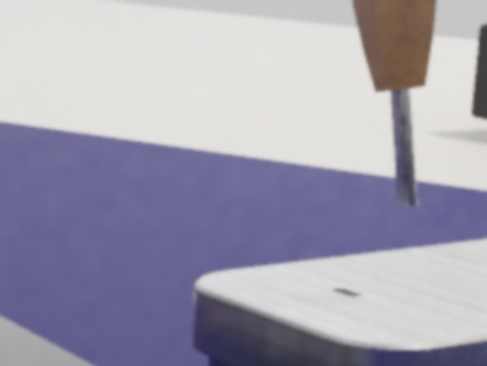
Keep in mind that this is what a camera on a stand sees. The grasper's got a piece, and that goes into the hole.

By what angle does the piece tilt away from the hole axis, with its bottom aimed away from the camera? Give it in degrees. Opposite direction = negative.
-8
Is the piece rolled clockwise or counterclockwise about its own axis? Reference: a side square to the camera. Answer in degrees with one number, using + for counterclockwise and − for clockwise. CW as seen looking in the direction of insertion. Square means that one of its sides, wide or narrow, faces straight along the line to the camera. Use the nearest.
18
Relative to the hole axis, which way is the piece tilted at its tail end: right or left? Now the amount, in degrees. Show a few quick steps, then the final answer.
Bottom at (407, 206)
20 mm back along its center line: (395, 21)
If it were straight, that would be at (424, 20)
The difference has a component of 28.6 px left
At about 9.67 px/mm, that's 28.6 / 9.67 = 3.0 mm
Its tail end leans asin(3.0 / 20) = 9° that way, so its bottom points right
Answer: 9 degrees left
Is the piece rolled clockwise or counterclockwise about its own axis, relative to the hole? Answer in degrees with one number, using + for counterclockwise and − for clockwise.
-23
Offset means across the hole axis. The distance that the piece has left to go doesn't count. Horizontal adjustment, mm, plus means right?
-5.7 mm
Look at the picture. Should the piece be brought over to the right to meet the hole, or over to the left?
left
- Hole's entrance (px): (347, 292)
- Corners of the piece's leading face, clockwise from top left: (396, 206), (408, 205), (418, 205), (406, 207)
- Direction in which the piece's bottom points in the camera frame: [0.11, 0.98, 0.16]
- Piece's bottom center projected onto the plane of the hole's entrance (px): (399, 294)
